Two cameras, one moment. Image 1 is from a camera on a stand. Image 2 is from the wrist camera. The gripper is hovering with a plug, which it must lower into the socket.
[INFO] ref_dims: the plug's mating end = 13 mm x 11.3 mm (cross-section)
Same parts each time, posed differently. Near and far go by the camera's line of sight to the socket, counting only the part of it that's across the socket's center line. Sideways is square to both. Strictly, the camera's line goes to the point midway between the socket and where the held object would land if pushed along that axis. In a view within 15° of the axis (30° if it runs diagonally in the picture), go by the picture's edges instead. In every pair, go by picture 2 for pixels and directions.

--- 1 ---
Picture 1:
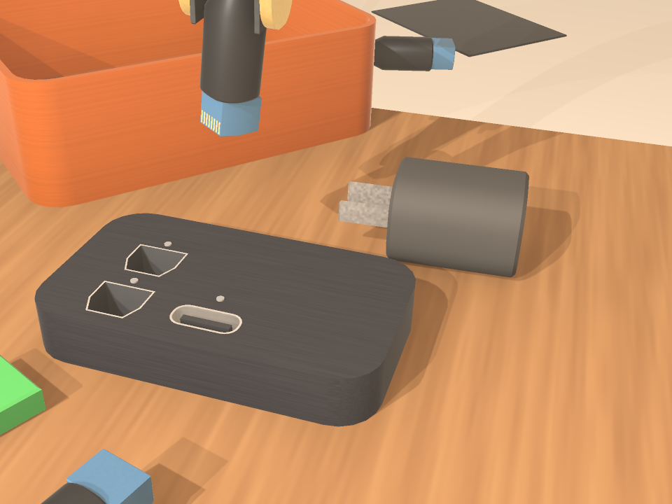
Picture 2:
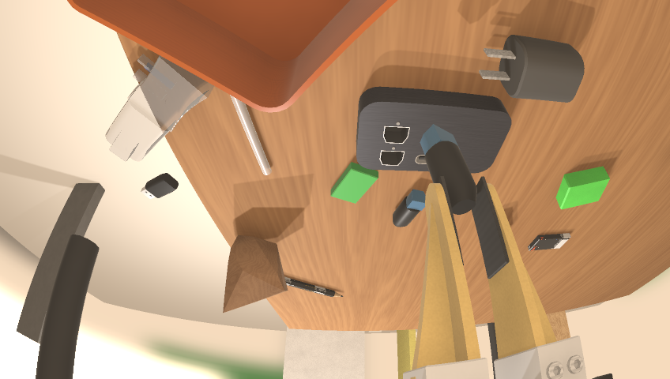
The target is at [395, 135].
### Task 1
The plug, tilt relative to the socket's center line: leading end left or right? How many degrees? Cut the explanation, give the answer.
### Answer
left, 7°

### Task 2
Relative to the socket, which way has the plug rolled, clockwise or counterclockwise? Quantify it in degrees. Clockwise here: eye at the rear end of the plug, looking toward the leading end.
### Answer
clockwise, 30°
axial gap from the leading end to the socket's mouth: 29.8 mm

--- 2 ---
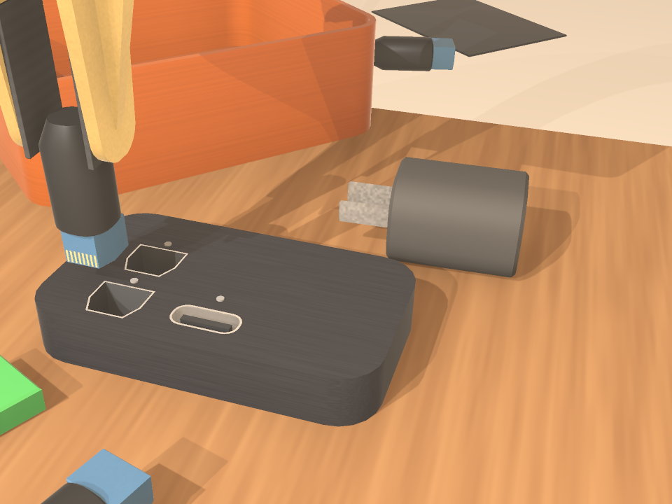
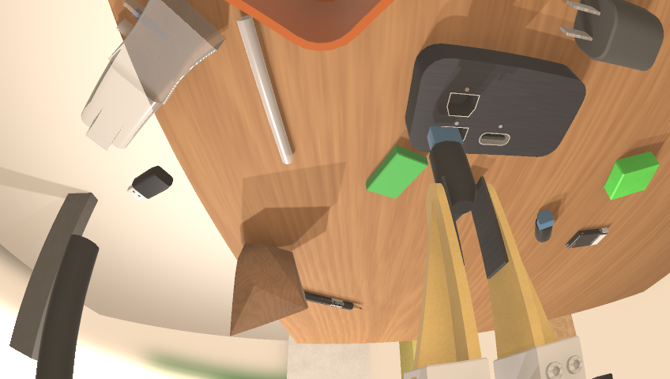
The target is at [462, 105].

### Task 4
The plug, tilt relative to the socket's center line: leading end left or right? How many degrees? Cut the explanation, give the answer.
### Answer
right, 2°

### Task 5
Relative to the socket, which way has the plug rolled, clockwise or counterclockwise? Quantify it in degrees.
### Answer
0°

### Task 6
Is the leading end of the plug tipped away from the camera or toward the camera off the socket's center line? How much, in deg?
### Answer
toward, 3°
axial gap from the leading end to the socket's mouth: 7.6 mm

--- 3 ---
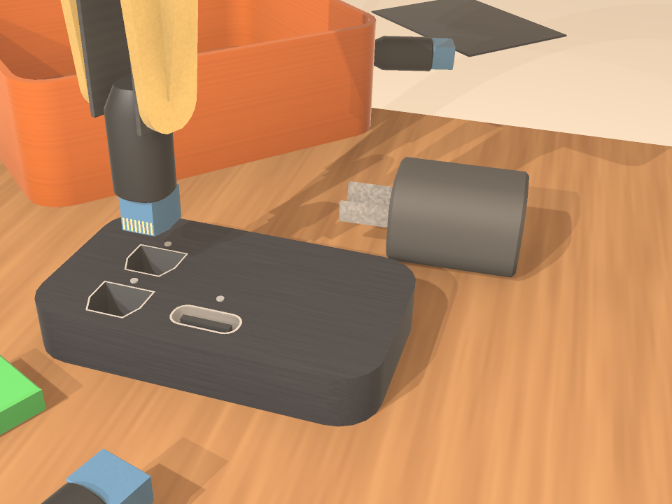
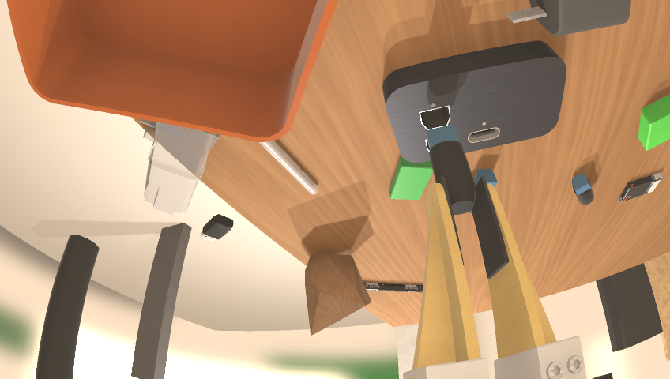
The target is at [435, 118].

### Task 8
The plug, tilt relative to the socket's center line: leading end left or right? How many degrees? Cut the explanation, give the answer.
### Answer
0°

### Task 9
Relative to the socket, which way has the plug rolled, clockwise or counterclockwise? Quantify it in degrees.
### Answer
0°

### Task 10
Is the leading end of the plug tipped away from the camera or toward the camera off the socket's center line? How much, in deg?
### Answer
0°
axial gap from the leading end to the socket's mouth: 11.5 mm
